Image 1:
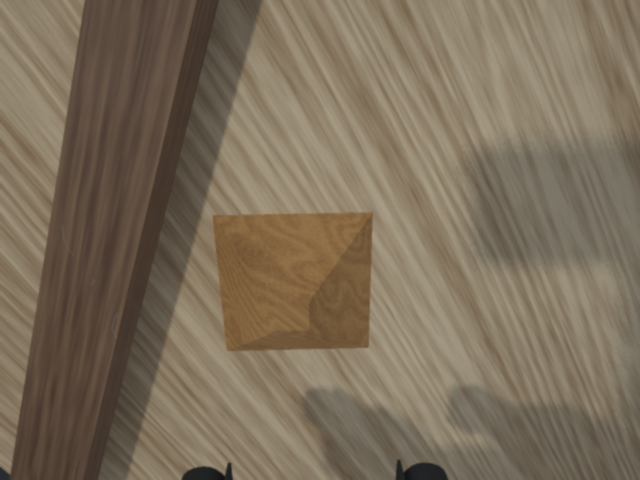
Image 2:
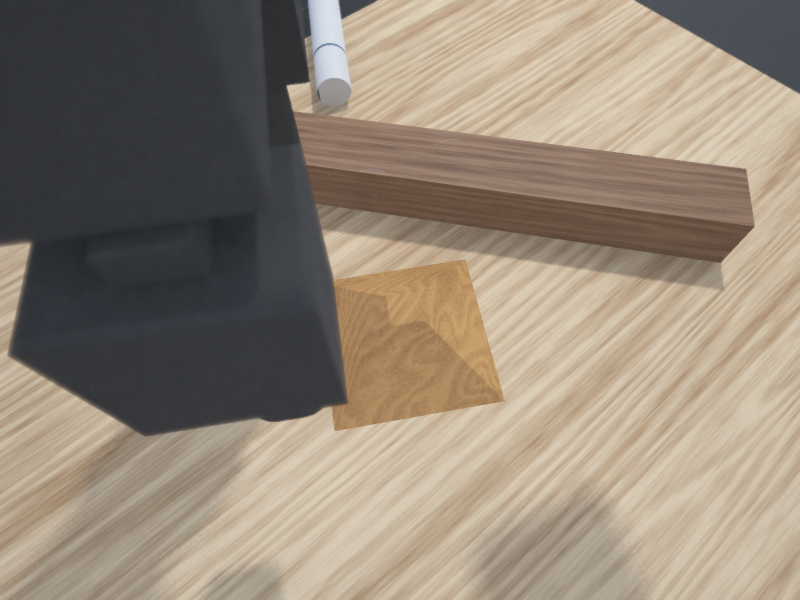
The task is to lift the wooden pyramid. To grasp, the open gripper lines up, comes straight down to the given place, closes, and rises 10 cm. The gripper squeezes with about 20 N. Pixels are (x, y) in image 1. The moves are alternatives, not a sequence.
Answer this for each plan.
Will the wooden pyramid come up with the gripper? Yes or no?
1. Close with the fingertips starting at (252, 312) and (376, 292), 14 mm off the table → No
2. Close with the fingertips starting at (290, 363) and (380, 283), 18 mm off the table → No
